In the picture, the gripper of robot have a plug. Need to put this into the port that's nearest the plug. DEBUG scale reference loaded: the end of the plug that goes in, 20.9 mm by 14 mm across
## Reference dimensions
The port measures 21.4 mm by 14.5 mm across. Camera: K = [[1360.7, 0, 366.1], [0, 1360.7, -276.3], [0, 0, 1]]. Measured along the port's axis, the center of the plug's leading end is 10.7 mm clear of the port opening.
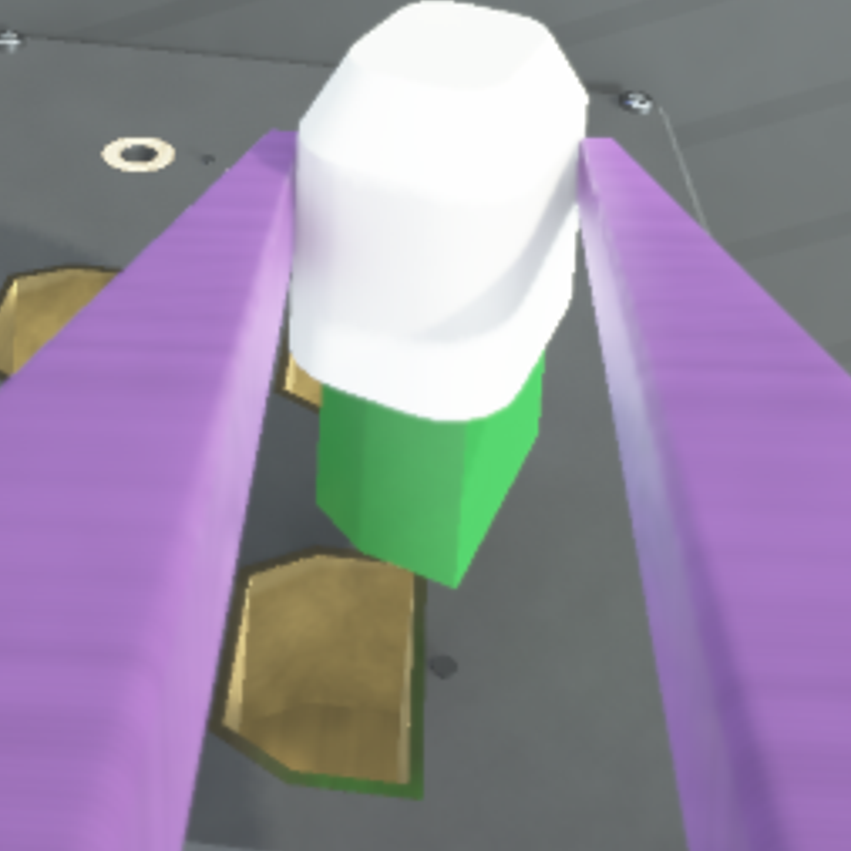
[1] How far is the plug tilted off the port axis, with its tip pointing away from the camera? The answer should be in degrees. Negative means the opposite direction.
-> 0
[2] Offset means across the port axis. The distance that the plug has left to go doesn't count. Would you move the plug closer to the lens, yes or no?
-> Yes
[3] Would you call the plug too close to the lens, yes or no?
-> No
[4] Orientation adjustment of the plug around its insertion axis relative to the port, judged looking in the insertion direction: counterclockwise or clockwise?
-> counterclockwise
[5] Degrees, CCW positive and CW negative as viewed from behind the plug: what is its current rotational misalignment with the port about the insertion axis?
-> -22°
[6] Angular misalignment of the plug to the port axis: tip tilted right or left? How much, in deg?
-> Right, 2 degrees
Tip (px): (424, 479)
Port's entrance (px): (324, 655)
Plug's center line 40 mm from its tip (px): (451, 47)
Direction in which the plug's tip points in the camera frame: [-0.05, 0.99, 0.15]
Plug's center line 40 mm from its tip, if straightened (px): (465, 49)
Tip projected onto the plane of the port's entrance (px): (414, 587)
